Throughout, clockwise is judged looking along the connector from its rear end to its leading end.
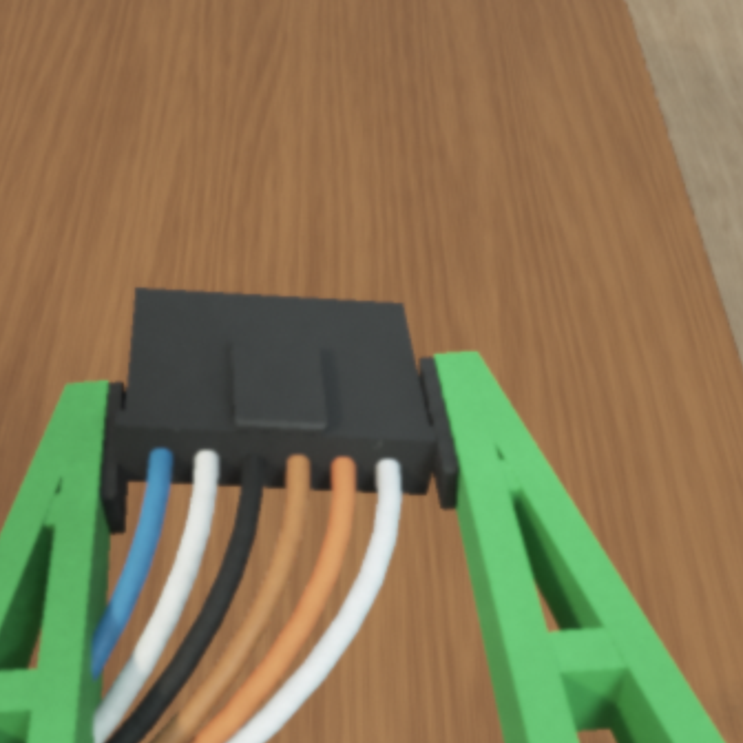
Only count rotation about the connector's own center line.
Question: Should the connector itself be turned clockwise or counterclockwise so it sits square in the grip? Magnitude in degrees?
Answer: 10 deg counterclockwise

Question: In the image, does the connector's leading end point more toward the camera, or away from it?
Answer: Away
